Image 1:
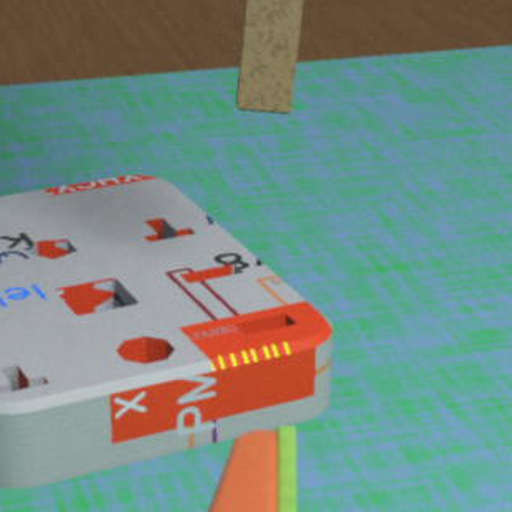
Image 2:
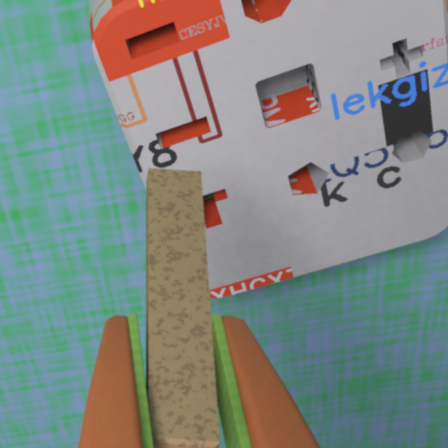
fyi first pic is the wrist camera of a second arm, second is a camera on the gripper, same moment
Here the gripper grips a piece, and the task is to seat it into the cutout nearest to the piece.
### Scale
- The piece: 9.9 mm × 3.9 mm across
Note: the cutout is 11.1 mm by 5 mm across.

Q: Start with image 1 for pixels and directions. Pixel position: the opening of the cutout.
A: (265, 324)

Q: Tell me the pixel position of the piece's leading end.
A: (262, 109)

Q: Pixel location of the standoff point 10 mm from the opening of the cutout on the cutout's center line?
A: (266, 277)

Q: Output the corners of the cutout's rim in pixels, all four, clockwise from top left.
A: (234, 324), (285, 313), (297, 323), (245, 335)

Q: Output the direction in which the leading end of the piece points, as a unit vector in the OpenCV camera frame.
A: [-0.12, 0.88, 0.47]

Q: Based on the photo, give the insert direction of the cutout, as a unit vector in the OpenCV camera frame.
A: [-0.02, 0.86, 0.52]

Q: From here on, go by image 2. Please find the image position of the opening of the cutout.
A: (152, 40)

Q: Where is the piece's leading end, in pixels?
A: (173, 176)

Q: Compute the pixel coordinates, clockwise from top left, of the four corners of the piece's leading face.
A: (150, 168), (197, 171), (195, 183), (149, 180)

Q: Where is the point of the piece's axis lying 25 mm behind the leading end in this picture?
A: (176, 266)

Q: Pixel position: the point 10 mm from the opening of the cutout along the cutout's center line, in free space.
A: (157, 63)

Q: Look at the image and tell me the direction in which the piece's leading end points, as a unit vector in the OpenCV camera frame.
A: [0.08, -0.73, 0.68]

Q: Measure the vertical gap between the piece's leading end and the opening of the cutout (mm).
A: 40.5 mm

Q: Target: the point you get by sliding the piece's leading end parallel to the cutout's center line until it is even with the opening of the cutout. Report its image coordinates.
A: (151, 71)

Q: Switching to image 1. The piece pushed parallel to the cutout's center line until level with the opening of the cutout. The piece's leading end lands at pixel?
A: (261, 307)

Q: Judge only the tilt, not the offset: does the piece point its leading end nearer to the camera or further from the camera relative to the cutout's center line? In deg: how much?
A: nearer, 2.9°

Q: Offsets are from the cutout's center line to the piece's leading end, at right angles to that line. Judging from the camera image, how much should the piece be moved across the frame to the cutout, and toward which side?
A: 0.9 mm toward the right

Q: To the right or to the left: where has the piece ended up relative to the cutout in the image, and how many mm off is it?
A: To the left, 0.9 mm

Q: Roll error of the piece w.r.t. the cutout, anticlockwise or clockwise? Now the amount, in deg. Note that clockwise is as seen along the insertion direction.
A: clockwise, 22.7°

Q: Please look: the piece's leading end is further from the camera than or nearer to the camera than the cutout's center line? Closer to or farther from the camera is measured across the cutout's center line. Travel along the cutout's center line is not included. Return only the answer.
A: further

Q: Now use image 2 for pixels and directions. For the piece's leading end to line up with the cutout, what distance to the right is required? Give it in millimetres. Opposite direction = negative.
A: 1.6

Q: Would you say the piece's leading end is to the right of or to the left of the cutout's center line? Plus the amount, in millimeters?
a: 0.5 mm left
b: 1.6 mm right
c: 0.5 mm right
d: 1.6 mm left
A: d

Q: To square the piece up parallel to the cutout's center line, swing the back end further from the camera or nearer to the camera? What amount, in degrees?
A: nearer, 0.9°
